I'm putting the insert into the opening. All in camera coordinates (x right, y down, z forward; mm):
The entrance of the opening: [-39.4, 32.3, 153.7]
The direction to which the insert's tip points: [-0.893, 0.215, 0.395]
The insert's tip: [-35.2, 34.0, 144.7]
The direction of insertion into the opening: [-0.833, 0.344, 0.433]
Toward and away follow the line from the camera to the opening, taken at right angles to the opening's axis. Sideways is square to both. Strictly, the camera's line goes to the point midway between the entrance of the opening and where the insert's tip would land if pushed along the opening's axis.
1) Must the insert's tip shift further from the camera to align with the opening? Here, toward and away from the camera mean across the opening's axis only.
Yes
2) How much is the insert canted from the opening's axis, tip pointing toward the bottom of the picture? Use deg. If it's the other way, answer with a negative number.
-8
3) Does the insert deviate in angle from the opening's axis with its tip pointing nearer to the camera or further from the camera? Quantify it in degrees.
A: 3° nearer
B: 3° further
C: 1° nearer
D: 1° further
A
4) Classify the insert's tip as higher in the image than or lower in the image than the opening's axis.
Lower
